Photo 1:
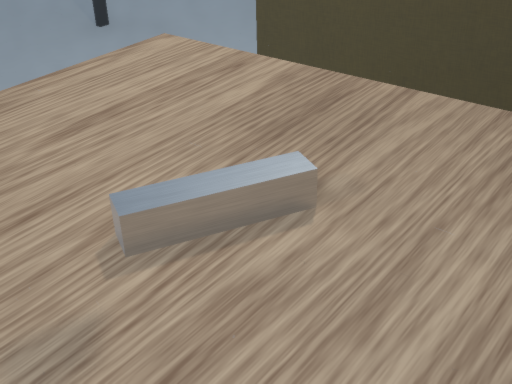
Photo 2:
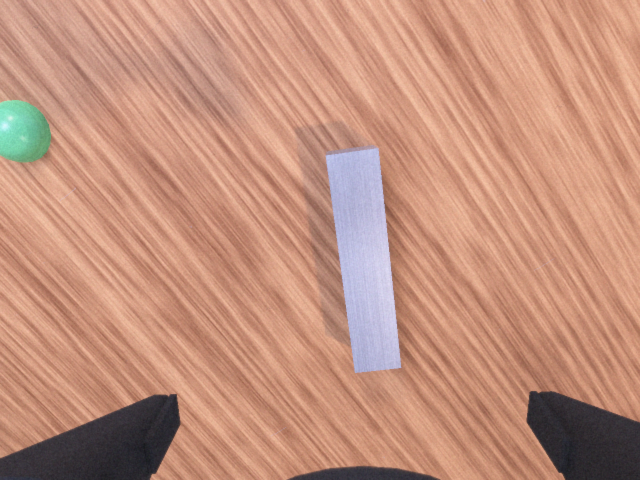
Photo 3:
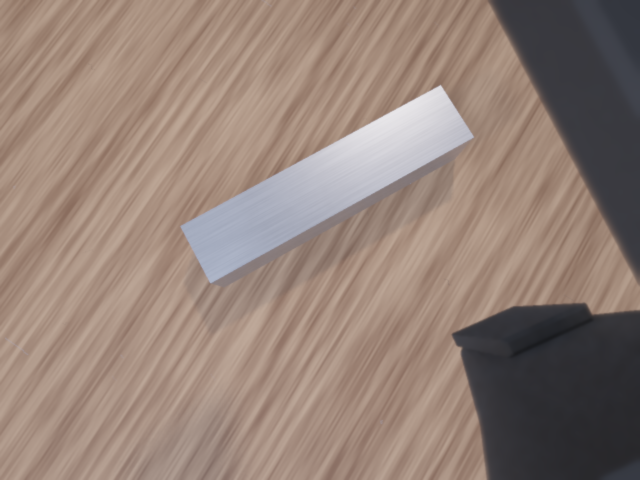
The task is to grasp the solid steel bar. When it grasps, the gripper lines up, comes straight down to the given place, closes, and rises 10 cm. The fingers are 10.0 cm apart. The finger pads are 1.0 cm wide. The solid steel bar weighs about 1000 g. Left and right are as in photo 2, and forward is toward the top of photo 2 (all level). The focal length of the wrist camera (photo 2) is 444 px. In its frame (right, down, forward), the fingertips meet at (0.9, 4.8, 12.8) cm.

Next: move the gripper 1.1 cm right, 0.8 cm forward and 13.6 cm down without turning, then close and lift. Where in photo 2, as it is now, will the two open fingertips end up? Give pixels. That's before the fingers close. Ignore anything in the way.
(274, 249) and (448, 246)

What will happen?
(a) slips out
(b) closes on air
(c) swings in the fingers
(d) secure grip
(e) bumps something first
b
